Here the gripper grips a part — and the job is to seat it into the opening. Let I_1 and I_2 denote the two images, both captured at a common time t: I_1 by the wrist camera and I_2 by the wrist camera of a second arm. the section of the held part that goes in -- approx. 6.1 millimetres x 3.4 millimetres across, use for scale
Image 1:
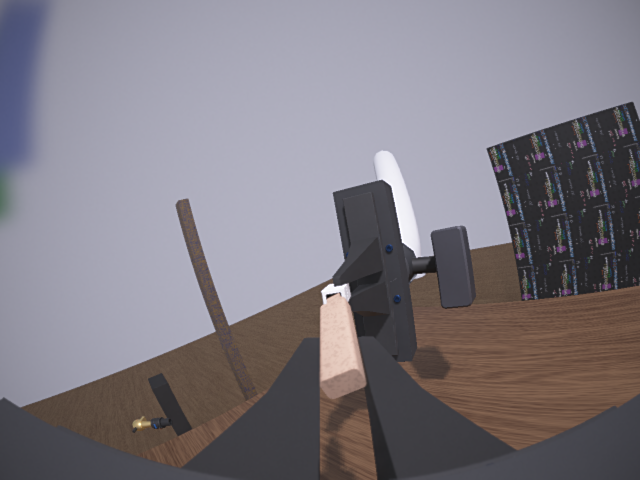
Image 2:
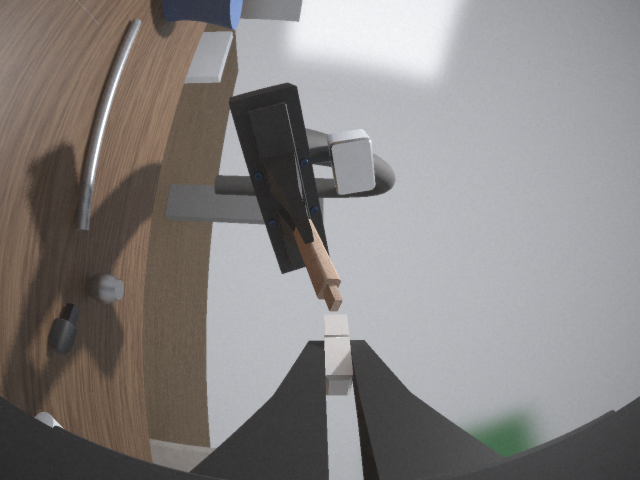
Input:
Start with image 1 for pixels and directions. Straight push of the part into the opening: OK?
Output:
Not yet. Swing the part's back end 10 degrees to the left and 14 degrees toward the top of the picture, pivoting on its tip. Roll it 17 degrees clockwise, as seen from its back end. Move the part 1.2 mm to the left and 0.9 mm toward the bottom of the picture. Then slide it straight in.
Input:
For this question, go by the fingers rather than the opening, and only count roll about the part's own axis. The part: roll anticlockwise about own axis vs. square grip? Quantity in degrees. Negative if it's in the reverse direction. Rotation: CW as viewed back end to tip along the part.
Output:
28
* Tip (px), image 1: [334, 299]
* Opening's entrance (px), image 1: [334, 298]
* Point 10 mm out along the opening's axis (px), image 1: [330, 302]
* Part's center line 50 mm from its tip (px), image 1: [342, 374]
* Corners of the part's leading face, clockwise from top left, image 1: [326, 299], [339, 292], [342, 299], [329, 305]
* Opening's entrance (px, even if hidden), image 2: [335, 324]
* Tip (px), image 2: [336, 305]
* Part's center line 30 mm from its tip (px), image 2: [314, 256]
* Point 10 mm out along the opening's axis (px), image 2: [333, 305]
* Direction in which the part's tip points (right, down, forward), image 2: [0.27, 0.56, -0.78]
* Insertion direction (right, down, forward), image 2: [0.00, 0.47, -0.88]
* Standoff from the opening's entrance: 8.2 mm
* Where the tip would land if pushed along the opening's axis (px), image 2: [337, 321]
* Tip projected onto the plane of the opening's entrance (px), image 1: [336, 296]
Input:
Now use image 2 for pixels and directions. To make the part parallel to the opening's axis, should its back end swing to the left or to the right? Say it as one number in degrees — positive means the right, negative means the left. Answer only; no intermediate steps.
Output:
15
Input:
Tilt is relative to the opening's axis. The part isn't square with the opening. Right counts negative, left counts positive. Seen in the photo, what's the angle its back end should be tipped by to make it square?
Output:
-15°
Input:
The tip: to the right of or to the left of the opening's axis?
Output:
Right
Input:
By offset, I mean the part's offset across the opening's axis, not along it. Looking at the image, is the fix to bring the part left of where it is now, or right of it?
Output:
The fix is to bring it left.
